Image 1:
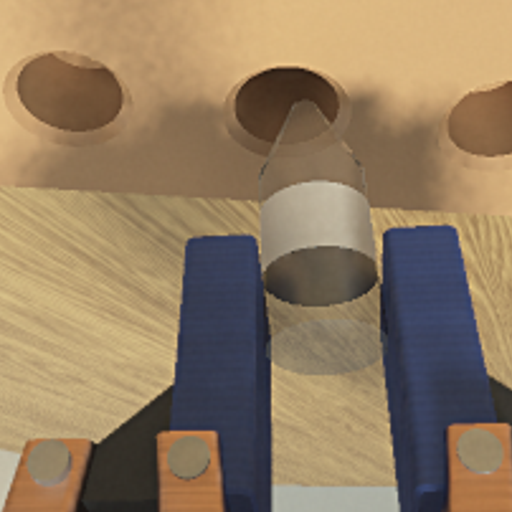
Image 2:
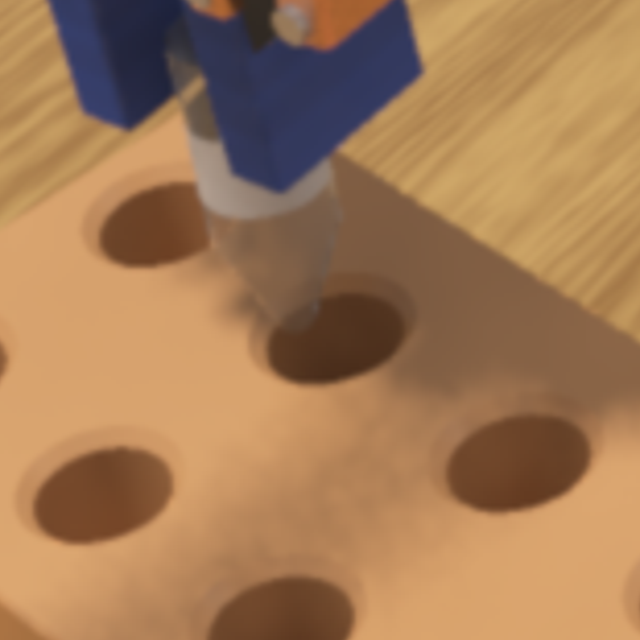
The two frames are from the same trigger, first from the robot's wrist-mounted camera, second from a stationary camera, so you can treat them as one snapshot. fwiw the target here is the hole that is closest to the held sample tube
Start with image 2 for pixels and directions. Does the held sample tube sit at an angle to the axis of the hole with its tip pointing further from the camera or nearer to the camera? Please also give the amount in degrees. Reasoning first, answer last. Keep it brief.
Tip at (297, 323)
10 mm back along its center line: (282, 258)
If it were straight, that would be at (280, 262)
The difference has a component of 3.8 px further from the camera
At about 4.88 px/mm, that's 3.8 / 4.88 = 0.8 mm
Its tail end leans asin(0.8 / 10) = 5° that way, so its tip points nearer to the camera
Answer: 5° nearer
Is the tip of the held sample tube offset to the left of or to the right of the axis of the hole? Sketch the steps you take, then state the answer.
Tip at (297, 323), hole at (331, 328)
Gap along the axis ≈ 1.7 mm
Pushed straight in, it lands at (300, 333)
Its miss has a component of 31.7 px to the left
Scale that way ≈ 7.9 px/mm
Offset = 31.7 / 7.9 = 4.0 mm
Answer: Left
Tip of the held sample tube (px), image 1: (304, 108)
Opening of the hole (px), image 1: (286, 114)
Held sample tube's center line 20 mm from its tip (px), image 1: (313, 205)
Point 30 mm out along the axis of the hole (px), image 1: (290, 255)
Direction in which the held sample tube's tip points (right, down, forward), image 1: [-0.02, -0.76, 0.65]
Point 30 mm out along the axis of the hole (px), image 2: (280, 142)
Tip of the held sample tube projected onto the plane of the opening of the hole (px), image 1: (304, 102)
